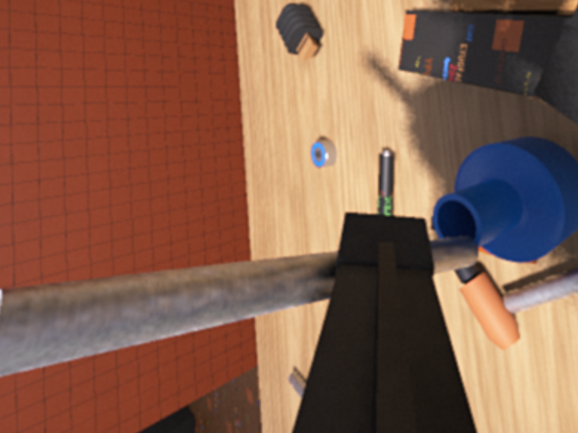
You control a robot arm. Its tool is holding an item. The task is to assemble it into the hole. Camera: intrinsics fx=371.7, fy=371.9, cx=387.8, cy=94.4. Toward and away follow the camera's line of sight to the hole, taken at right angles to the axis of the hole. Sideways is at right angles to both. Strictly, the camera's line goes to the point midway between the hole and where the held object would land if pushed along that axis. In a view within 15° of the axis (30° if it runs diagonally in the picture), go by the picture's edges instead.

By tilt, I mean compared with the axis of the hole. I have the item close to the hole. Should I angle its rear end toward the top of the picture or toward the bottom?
Bottom

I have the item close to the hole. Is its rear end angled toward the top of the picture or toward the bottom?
Top

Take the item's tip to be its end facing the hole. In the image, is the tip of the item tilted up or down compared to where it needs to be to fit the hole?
down

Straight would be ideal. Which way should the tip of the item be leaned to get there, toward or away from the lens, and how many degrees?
Toward the lens, 9.9°

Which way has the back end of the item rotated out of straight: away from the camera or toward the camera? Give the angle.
Toward the camera, 9.9°

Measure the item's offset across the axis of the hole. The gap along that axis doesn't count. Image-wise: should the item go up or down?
Up
